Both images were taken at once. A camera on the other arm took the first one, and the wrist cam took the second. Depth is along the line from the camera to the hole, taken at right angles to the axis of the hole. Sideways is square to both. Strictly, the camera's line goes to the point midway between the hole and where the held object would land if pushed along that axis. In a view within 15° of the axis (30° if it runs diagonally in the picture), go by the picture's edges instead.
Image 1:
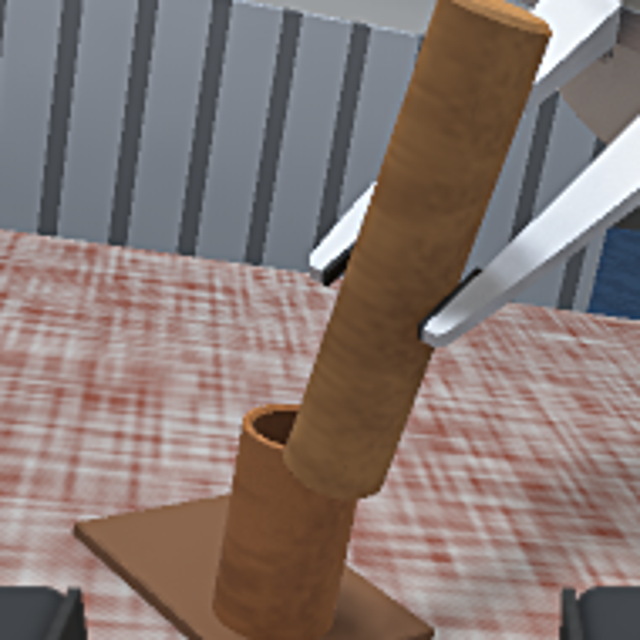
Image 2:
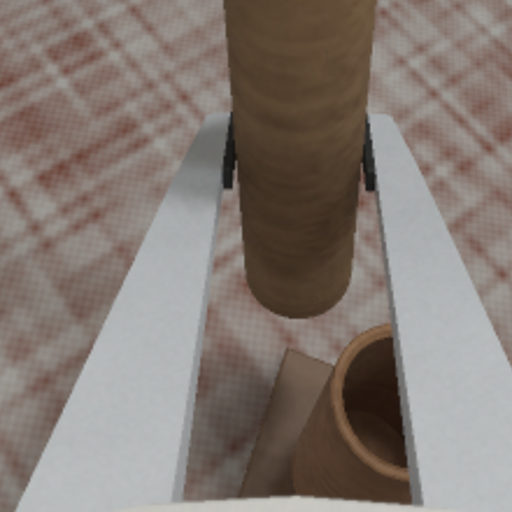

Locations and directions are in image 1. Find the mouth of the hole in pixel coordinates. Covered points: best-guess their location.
[306, 428]
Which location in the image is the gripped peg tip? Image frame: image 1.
[331, 474]
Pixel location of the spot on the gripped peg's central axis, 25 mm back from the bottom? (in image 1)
[370, 366]
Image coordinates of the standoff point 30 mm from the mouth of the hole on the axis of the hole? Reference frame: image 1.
[329, 300]
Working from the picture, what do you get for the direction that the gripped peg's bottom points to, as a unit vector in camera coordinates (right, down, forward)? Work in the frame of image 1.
[-0.33, 0.88, 0.35]
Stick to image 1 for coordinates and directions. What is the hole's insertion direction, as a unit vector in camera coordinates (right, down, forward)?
[-0.20, 0.94, 0.29]
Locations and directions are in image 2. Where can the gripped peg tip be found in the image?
[298, 270]
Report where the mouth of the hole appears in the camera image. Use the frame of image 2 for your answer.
[406, 397]
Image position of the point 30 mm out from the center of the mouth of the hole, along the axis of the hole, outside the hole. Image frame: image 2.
[450, 334]
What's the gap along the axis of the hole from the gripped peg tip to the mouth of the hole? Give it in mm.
3 mm
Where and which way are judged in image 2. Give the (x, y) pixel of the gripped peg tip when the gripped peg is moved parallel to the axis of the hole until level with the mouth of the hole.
[295, 276]
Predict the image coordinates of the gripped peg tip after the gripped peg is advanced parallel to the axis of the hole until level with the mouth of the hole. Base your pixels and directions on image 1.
[329, 487]
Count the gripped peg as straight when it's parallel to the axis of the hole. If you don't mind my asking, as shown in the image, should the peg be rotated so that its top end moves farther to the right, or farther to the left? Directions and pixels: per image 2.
Its top end should move 8° farther to the right.
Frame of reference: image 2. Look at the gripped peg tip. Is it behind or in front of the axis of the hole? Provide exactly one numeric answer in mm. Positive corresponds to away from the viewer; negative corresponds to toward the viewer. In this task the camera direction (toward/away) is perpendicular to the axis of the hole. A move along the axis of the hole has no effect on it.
+10
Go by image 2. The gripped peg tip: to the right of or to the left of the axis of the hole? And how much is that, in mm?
Left, 29 mm
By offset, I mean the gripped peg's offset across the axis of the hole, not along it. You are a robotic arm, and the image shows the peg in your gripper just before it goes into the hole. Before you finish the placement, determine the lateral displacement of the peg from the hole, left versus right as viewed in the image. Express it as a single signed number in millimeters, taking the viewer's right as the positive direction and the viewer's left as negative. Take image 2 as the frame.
-29 mm
